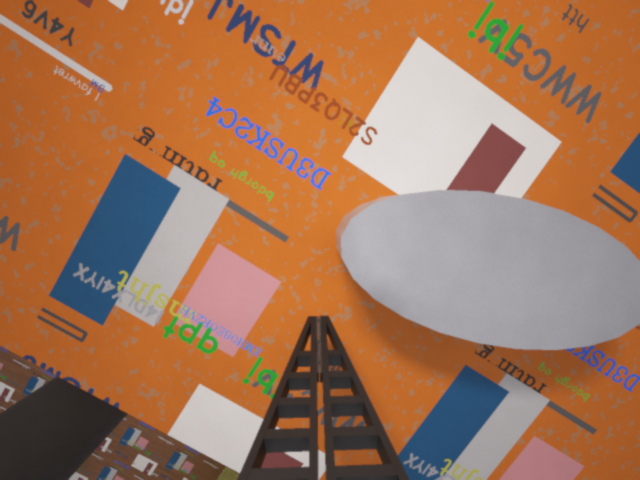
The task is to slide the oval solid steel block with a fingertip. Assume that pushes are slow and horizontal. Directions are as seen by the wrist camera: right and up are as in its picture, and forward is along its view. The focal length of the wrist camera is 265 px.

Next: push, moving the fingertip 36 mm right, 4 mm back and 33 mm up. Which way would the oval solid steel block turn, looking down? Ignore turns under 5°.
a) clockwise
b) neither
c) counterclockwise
a

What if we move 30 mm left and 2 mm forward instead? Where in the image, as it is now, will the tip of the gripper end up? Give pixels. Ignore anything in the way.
(259, 318)

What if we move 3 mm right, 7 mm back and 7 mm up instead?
(325, 309)

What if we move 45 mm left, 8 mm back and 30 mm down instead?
(222, 389)
